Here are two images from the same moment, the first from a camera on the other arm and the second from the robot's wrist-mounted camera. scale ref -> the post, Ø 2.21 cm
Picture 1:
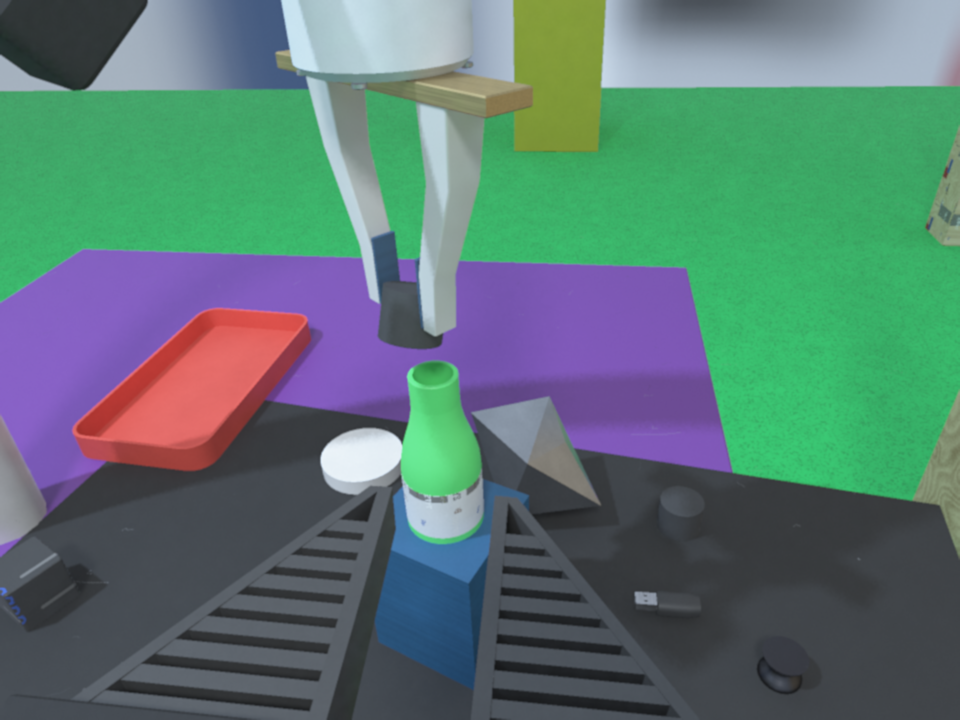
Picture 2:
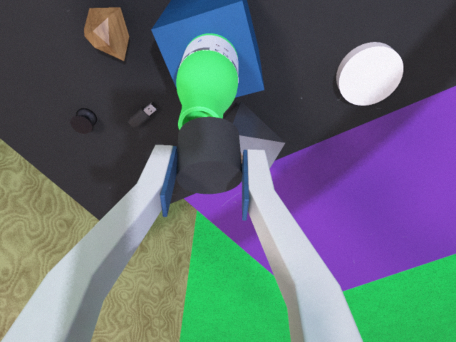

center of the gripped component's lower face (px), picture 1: (409, 339)
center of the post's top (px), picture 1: (432, 373)
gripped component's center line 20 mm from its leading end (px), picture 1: (415, 293)
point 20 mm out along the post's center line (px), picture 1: (429, 334)
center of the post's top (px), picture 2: (200, 126)
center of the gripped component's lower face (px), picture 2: (208, 136)
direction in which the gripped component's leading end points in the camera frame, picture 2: [-0.06, -0.85, 0.52]
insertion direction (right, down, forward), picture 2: [0.01, -0.64, 0.77]
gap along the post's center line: 1.8 cm
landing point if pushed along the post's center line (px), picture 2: (211, 116)
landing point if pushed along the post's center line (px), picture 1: (413, 374)
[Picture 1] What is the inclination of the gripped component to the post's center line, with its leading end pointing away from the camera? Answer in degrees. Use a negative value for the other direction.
-15
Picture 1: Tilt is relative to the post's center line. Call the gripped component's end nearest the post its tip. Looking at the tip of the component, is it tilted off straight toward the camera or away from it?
Toward
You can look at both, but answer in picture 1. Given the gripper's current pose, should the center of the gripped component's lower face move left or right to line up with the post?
right
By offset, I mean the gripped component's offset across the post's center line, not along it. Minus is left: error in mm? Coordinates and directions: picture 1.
-8 mm
